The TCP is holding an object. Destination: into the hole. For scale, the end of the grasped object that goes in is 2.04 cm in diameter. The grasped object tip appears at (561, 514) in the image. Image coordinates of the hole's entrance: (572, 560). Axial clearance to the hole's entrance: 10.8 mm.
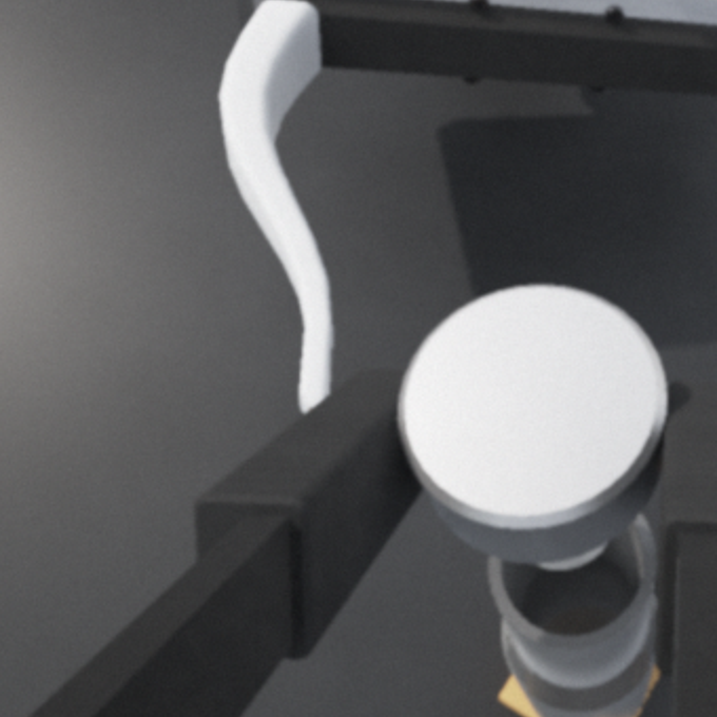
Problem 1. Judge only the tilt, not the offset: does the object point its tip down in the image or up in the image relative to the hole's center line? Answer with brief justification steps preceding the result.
Tip at (561, 514)
30 mm back along its center line: (539, 424)
If it were straight, that would be at (550, 435)
The difference has a component of 11.7 px up in the image
At about 8.4 px/mm, that's 11.7 / 8.4 = 1.4 mm
Its back end leans asin(1.4 / 30) = 3° that way, so its tip points down in the image
Final answer: Down
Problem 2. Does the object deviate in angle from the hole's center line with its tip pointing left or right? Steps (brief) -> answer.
Tip at (561, 514)
30 mm back along its center line: (539, 424)
If it were straight, that would be at (550, 435)
The difference has a component of 11.7 px left
At about 8.92 px/mm, that's 11.7 / 8.92 = 1.3 mm
Its back end leans asin(1.3 / 30) = 2° that way, so its tip points right
Final answer: Right
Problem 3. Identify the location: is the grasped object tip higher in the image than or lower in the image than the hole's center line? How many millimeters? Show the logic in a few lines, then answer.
Tip at (561, 514), hole at (572, 560)
Gap along the axis ≈ 10.8 mm
Pushed straight in, it lands at (565, 535)
Its miss has a component of 25.1 px up in the image
Scale that way ≈ 6.81 px/mm
Offset = 25.1 / 6.81 = 3.7 mm
Final answer: Higher, 3.7 mm
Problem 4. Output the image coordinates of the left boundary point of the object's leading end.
(506, 514)
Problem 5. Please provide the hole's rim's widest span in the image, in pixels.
147 px
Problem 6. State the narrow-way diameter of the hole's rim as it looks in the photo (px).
141 px
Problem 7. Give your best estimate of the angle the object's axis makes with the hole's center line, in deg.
4 degrees
